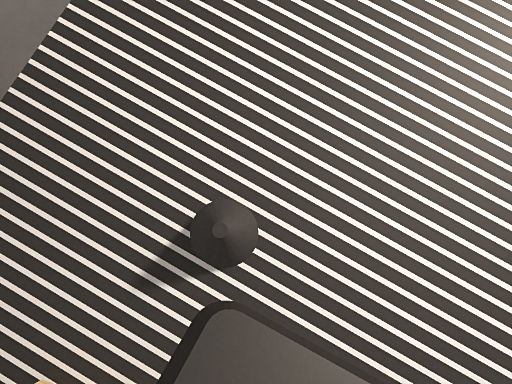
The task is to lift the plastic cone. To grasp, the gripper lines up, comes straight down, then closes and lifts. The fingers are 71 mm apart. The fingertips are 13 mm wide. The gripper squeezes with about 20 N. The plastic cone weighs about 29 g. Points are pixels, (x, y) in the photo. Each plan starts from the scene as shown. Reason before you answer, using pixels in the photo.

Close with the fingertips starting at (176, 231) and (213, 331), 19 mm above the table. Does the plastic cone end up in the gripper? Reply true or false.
Way in: clear.
Between the pads: nothing. They close 8 mm to the side of it.
Answer: false

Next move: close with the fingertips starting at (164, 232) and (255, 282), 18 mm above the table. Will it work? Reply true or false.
Way in: clear.
The fingers overlap it by 6 mm from their tips.
They meet a corner or a slope.
That's too steep for friction to hold.
Answer: false
